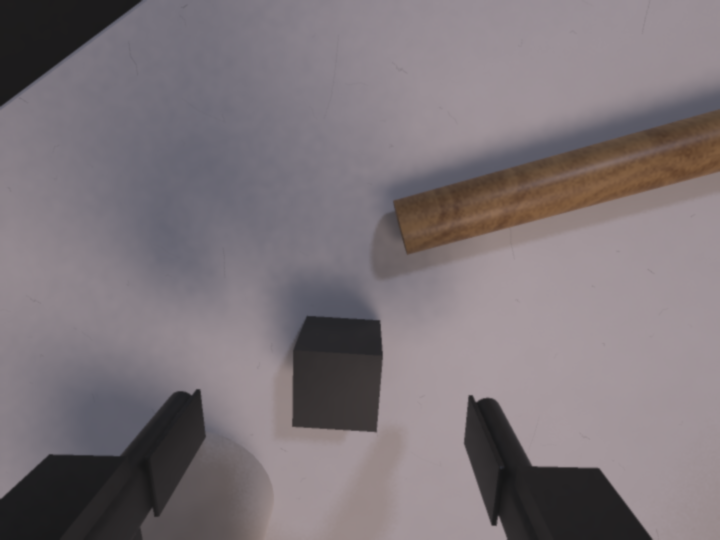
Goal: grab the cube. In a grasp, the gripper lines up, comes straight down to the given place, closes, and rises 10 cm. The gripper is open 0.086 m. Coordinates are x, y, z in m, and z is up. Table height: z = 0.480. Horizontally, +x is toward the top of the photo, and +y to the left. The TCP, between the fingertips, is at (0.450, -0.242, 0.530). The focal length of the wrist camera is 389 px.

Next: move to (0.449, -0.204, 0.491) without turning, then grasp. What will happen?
A finger hits the cube on the way in.
